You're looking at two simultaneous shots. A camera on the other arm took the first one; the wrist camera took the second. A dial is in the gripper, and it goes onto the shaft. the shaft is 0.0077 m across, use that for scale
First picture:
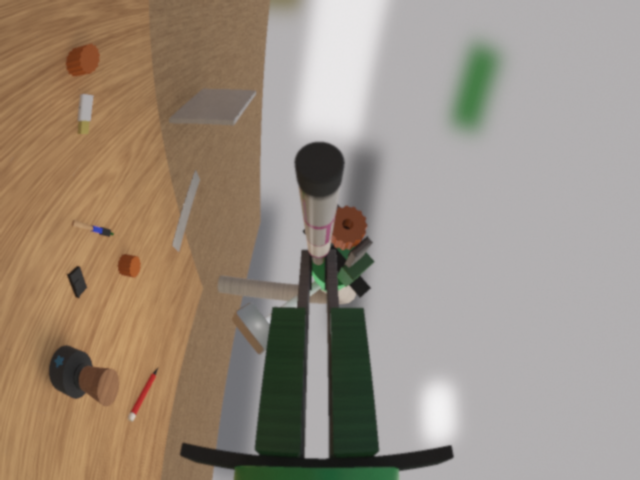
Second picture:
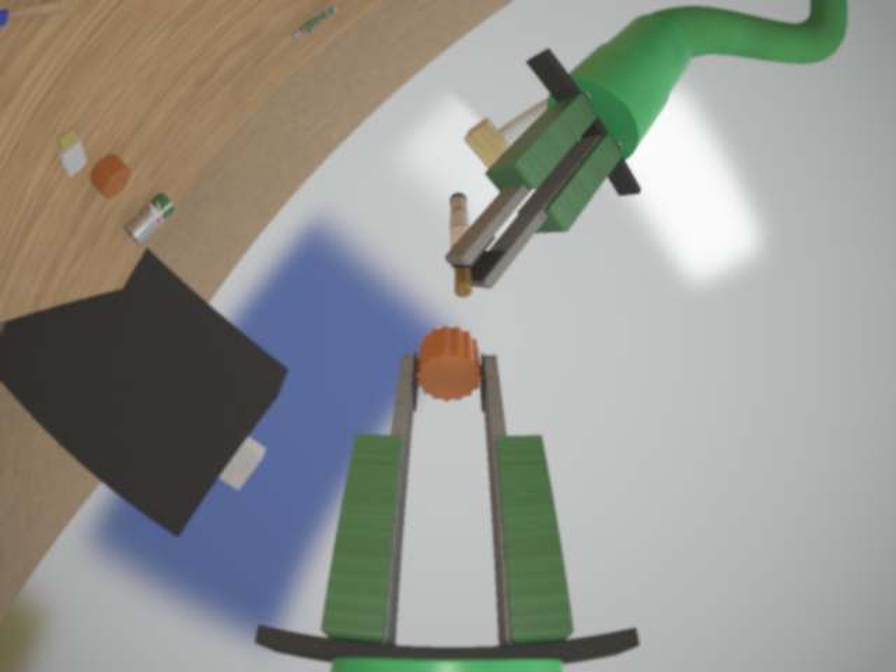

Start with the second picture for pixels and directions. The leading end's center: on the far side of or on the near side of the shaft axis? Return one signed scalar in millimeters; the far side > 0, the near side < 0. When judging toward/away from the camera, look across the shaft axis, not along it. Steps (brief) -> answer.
Leading end at (449, 349), shaft at (463, 291)
Gap along the axis ≈ 0.2 mm
Pushed straight on, it lands at (449, 349)
Its miss has a component of 57.9 px to the far side
Scale that way ≈ 1.85 px/mm
Offset = 57.9 / 1.85 = 31.3 mm
So: 31.3
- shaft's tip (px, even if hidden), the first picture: (318, 259)
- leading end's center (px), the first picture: (347, 224)
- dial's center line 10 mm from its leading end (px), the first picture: (346, 228)
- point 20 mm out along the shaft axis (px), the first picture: (318, 264)
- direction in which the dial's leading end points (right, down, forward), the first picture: [0.01, -0.25, -0.97]
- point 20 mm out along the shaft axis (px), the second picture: (464, 318)
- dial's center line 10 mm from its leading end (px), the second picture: (448, 364)
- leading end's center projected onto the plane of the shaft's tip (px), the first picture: (347, 224)
